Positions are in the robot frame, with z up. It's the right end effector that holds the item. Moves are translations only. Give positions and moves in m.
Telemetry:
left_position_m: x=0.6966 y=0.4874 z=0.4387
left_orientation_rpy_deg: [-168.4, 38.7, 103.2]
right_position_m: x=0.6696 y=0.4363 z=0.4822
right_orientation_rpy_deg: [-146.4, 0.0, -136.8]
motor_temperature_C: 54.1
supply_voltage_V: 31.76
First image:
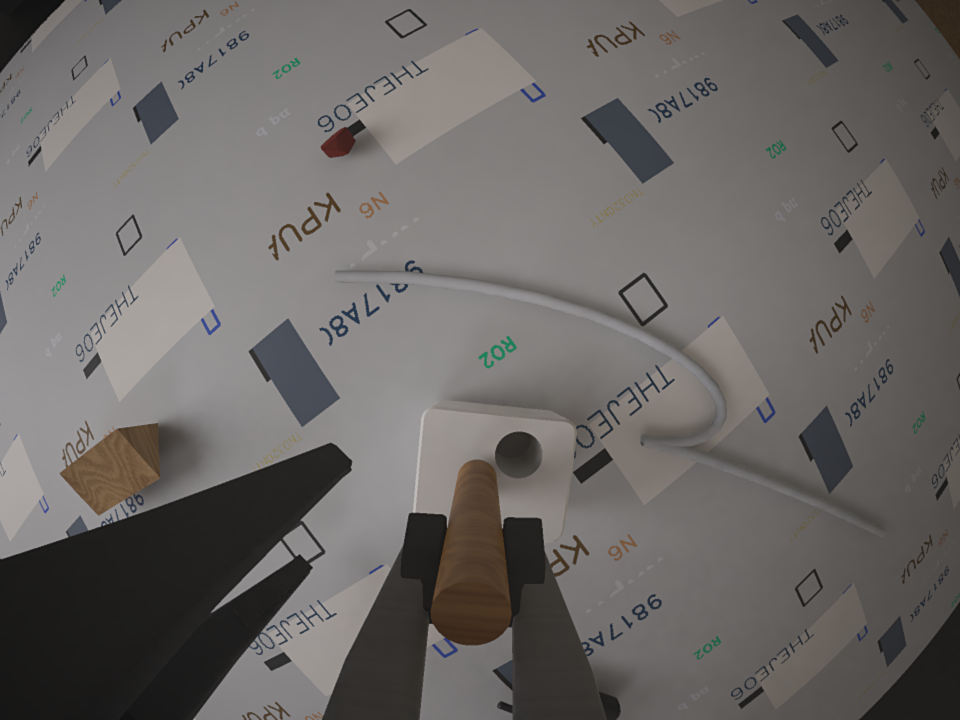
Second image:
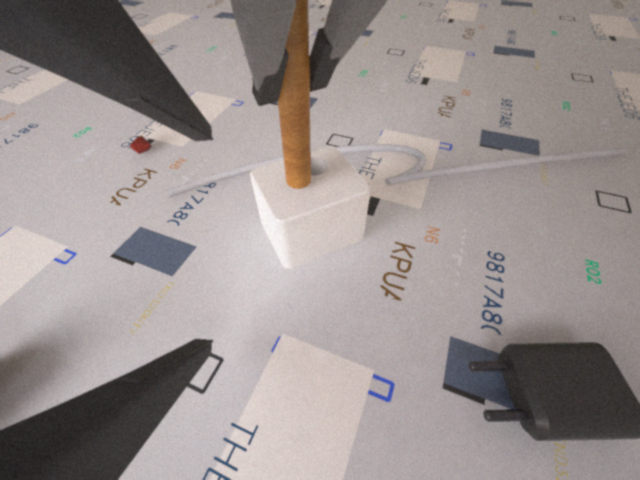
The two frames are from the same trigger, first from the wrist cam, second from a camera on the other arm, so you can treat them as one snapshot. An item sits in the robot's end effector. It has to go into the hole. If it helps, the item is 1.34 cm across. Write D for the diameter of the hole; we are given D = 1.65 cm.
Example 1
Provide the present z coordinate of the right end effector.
0.4822 m
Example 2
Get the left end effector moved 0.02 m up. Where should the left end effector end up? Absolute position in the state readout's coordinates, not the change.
x=0.6966 y=0.4874 z=0.4587
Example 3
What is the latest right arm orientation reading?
[-146.4, 0.0, -136.8]
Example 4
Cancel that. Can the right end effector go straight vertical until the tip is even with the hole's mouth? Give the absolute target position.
x=0.6696 y=0.4363 z=0.4803
